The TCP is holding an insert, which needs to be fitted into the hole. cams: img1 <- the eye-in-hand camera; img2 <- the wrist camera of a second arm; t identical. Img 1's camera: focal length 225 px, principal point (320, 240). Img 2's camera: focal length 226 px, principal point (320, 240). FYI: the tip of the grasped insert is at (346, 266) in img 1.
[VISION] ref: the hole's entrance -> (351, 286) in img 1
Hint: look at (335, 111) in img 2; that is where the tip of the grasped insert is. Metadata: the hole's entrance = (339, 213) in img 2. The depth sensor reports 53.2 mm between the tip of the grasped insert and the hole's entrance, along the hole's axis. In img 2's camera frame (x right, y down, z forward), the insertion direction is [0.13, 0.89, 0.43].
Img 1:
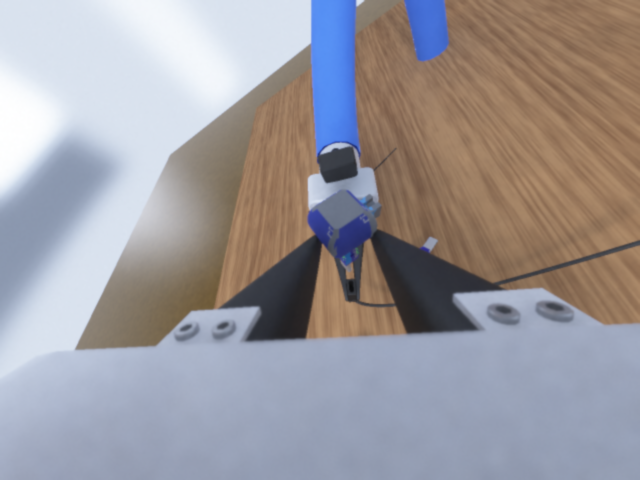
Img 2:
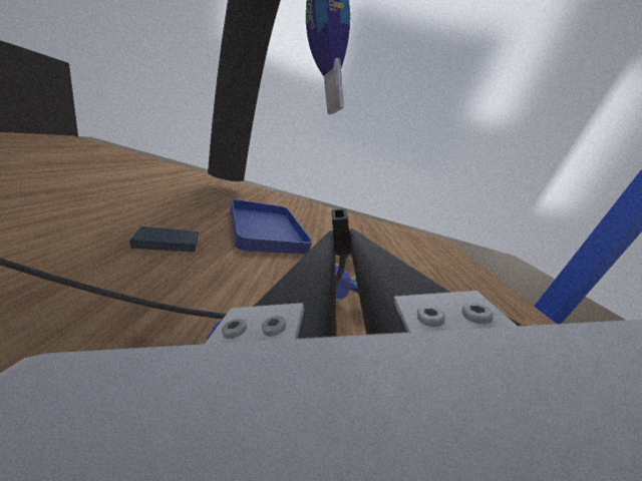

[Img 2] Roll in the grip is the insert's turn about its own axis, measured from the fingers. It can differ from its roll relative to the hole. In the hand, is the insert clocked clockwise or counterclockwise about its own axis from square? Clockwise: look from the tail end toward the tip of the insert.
counterclockwise

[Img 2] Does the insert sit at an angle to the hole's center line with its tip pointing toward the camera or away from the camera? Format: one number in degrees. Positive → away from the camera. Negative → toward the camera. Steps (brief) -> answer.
If it were straight, the insert would be seen about 93° from end-on
It's seen about 103° from end-on
Its tail end leans 103 - 93 = 10° away from the camera, so its tip points toward the camera
So: -10

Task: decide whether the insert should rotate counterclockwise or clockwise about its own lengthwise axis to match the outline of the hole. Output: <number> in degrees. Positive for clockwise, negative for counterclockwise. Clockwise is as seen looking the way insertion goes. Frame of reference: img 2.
+32

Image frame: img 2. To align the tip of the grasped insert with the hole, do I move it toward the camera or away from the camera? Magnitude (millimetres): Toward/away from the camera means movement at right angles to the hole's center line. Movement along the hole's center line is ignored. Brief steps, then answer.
Img 2: tip at (335, 111), hole at (339, 213)
Img 1: tip at (346, 266), hole at (351, 286)
Let g be the gap along the axis, d the offset away from img 2's camera, and s the offset to the right in img 2
s ≈ 3.0 mm
In img 2 it looks 51.6 mm out along the axis: 0.94 g + 0.33 d = 51.6
In img 1 it looks 17.6 mm out along the axis: 0.41 g - 0.91 d = 17.6
Solving: g = 53.3 mm, d = 4.7 mm
So: toward, 4.7 mm
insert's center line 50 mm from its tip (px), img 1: (343, 241)
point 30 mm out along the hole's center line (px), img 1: (350, 273)
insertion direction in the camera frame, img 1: [0.15, 0.58, 0.80]
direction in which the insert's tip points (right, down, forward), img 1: [0.14, 0.44, 0.89]
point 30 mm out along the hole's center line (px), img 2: (334, 160)
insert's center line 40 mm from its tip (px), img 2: (326, 13)
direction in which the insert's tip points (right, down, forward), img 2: [0.13, 0.95, 0.28]
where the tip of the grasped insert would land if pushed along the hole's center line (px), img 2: (344, 210)
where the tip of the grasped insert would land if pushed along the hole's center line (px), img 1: (348, 290)

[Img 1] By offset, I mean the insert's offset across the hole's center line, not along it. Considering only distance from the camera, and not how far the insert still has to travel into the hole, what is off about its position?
It is too close to the camera

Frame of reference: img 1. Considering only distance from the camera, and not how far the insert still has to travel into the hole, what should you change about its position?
Move it farther from the camera

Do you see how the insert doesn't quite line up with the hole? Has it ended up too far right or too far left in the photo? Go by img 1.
It's ended up too far left.

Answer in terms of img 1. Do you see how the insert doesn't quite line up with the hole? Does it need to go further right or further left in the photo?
It needs to go further right.
